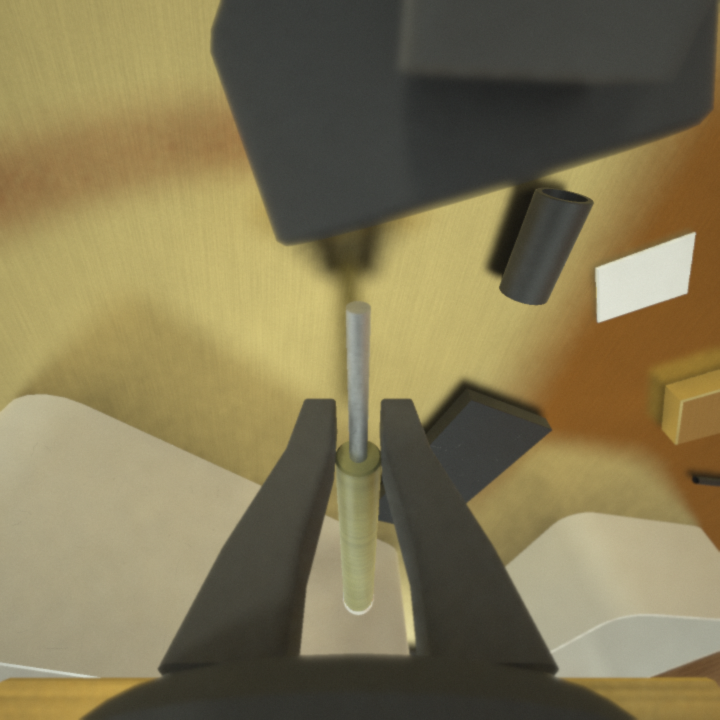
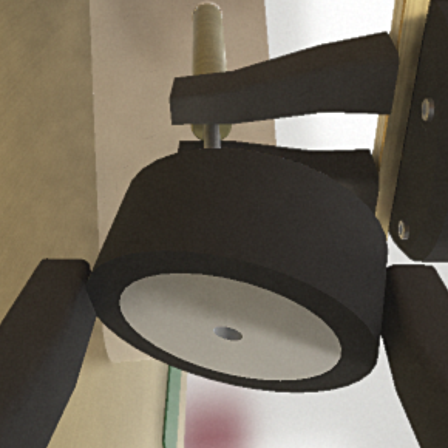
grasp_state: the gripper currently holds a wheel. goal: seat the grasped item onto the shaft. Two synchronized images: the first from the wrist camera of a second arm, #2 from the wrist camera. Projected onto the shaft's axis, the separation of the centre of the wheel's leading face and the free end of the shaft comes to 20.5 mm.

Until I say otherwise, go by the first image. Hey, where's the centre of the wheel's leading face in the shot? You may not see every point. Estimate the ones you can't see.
(457,191)
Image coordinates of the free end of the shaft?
(358,307)
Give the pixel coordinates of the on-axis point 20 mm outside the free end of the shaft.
(358,181)
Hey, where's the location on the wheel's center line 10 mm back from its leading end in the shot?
(441,99)
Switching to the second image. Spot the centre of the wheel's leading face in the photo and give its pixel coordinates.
(253,235)
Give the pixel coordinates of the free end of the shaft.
(214,219)
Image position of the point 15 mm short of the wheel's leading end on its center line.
(233,312)
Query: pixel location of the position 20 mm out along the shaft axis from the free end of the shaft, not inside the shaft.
(217,286)
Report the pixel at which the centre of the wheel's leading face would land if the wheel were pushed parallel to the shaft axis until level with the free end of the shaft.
(245,170)
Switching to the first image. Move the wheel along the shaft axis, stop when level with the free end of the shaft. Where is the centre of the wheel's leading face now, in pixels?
(436,329)
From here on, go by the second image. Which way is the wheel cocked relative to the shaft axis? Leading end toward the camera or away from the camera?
Toward
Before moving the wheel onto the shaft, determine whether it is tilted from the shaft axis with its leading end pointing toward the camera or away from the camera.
Toward
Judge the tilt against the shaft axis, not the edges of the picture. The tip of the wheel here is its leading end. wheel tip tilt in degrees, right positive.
17
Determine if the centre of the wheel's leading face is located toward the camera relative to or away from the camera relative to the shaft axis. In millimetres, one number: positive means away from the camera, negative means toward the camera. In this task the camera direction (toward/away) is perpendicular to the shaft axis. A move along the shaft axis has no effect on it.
-12.0
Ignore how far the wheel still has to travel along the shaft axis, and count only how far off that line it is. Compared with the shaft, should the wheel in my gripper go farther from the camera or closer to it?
It should go farther from the camera.
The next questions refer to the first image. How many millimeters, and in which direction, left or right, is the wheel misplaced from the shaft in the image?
13.0 mm, right
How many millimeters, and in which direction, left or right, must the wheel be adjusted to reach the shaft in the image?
13.0 mm, left
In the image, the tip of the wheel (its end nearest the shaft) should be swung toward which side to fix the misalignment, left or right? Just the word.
left
